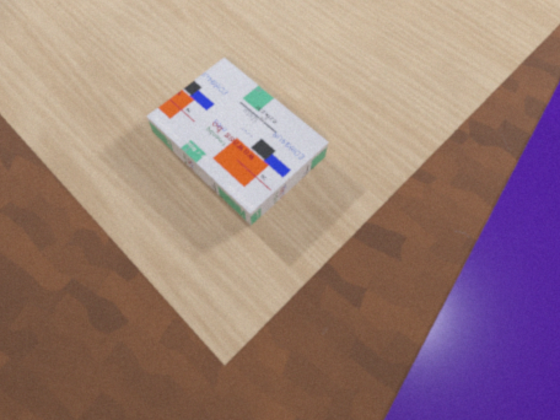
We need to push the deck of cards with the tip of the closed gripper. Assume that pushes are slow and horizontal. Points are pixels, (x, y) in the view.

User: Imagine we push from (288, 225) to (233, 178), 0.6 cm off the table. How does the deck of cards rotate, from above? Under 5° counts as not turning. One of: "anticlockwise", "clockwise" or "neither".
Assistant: clockwise
